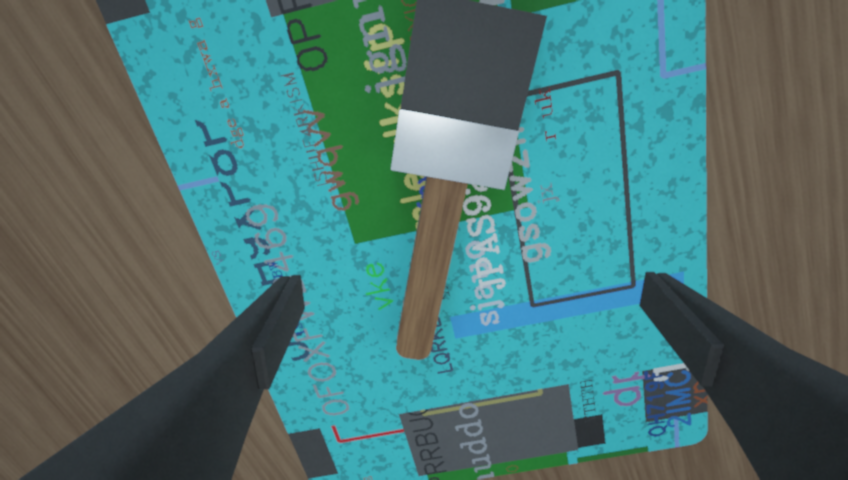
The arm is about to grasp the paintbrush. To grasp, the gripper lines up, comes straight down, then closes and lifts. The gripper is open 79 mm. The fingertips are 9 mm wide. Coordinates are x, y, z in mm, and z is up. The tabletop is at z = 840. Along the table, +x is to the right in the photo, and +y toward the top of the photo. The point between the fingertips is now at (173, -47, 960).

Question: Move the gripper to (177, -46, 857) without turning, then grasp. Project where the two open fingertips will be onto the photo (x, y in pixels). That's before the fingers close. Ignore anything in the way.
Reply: (367, 171) and (552, 169)

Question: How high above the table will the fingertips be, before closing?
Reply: 17 mm

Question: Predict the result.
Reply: The fingers miss it, and close on air.
